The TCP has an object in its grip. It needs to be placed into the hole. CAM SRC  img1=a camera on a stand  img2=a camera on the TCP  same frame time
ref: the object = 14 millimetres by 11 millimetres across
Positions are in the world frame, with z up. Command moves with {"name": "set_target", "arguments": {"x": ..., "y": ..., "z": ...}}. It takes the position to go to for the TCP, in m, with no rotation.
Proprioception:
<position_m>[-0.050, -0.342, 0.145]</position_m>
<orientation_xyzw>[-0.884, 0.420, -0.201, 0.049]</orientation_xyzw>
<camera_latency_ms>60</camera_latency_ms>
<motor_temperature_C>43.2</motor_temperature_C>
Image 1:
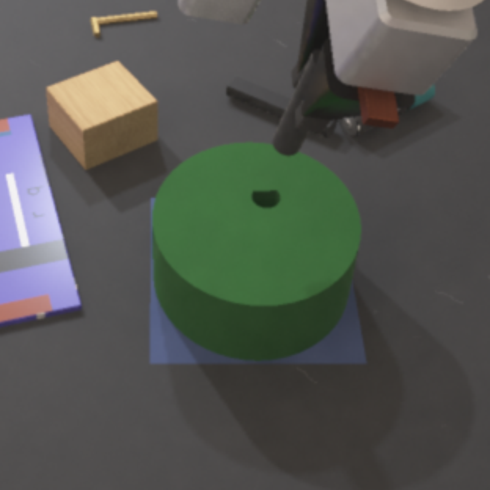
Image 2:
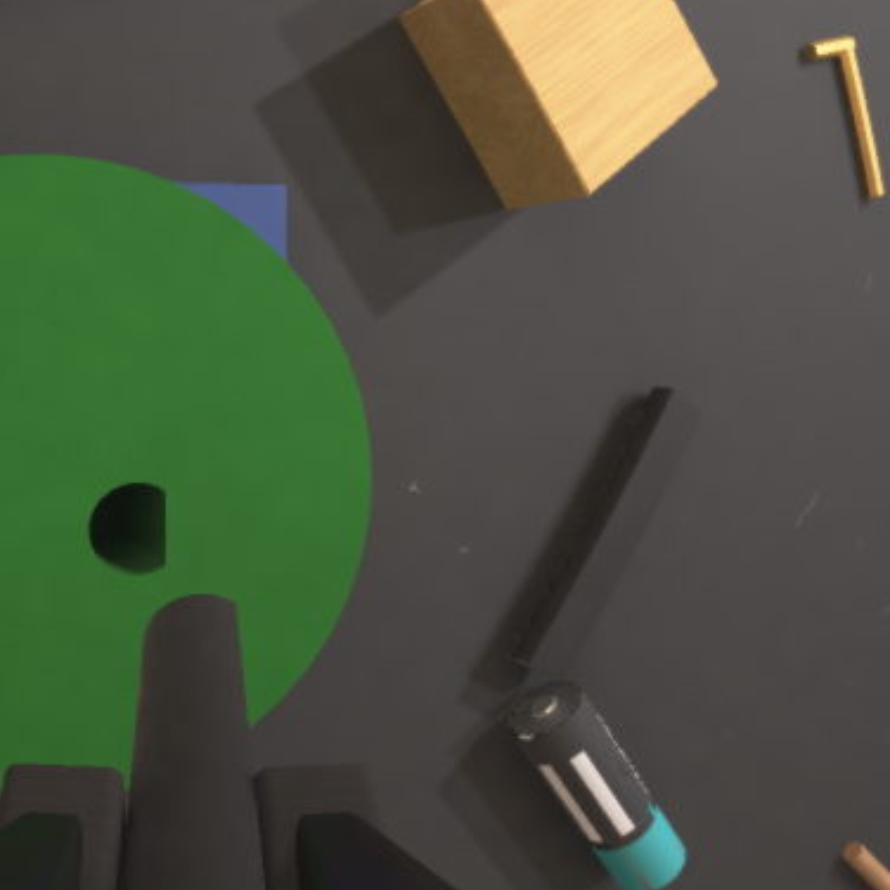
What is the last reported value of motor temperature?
43.2 C
